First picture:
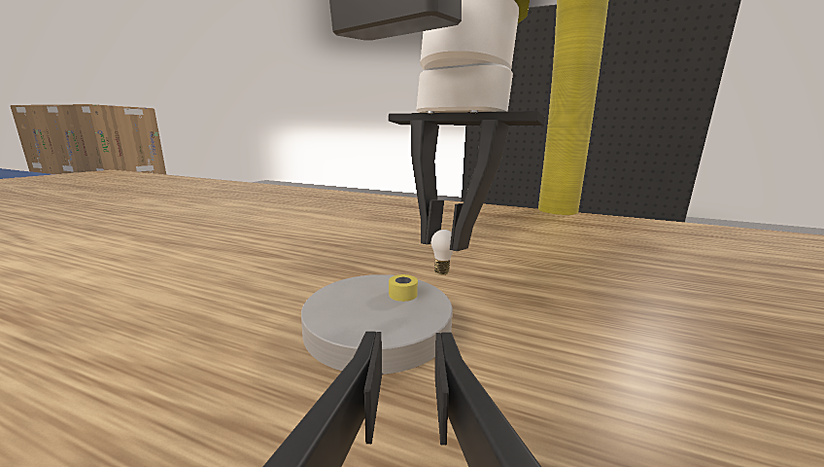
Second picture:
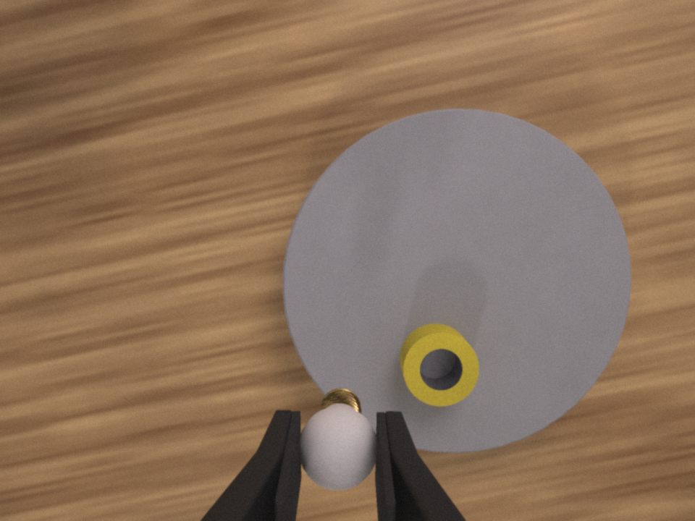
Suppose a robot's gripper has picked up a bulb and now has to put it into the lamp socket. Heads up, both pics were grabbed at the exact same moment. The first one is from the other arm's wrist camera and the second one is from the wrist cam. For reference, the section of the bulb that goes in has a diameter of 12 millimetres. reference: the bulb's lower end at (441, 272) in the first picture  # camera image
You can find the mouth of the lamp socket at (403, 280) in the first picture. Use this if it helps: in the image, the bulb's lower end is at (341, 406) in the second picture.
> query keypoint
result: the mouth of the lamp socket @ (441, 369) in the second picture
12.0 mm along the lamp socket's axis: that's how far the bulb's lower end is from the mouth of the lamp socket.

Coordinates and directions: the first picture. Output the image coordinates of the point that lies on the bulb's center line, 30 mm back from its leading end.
(444, 235)
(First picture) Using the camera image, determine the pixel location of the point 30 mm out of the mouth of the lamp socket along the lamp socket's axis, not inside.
(403, 245)
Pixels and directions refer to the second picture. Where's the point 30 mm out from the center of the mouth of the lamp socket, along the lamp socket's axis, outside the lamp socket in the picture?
(460, 404)
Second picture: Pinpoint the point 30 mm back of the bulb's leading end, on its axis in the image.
(337, 458)
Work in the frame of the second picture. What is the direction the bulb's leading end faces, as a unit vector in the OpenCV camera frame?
[0.03, -0.14, 0.99]
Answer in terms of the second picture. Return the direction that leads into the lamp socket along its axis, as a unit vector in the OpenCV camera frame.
[0.01, -0.10, 1.00]
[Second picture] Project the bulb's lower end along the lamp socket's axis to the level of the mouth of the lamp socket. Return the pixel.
(342, 392)
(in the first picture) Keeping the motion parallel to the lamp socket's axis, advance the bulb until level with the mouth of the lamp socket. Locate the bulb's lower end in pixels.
(440, 286)
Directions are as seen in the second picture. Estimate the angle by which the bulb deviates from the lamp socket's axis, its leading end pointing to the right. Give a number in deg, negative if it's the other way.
1
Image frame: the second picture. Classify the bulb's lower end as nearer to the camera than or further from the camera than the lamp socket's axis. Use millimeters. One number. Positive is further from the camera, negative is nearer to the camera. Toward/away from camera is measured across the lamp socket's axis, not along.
0.3
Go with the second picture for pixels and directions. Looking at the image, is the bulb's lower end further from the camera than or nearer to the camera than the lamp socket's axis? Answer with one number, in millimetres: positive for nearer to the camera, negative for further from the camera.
-0.3
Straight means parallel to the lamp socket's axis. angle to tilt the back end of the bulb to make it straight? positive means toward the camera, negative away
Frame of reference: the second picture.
+2°
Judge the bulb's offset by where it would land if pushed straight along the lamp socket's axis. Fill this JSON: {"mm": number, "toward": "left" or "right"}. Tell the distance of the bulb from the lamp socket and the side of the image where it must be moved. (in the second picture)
{"mm": 32.0, "toward": "right"}
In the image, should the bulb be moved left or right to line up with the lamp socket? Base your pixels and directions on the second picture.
Right
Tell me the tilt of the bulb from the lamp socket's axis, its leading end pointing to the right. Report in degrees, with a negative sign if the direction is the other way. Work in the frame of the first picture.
-2
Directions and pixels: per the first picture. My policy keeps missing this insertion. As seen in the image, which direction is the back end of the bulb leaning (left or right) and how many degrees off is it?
Right, 2 degrees
